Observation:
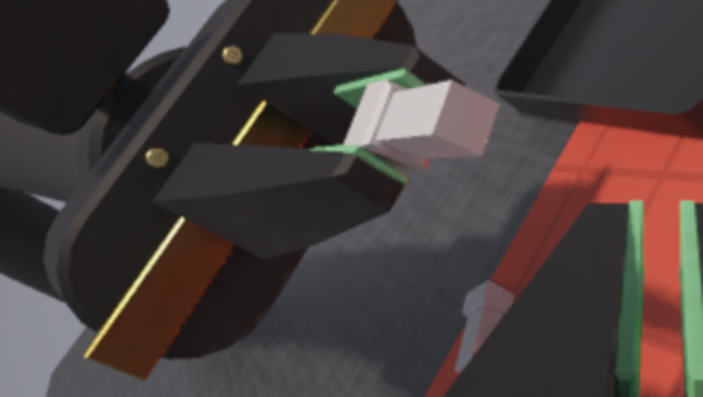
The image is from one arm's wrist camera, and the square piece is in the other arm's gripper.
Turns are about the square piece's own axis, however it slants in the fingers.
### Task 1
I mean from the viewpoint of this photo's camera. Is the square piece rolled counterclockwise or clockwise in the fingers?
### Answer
Counterclockwise

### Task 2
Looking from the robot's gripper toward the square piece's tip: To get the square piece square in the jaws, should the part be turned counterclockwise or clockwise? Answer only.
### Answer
Counterclockwise

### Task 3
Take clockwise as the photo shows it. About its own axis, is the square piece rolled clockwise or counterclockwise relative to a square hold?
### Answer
Counterclockwise

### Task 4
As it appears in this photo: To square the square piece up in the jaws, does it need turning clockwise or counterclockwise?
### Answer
Clockwise
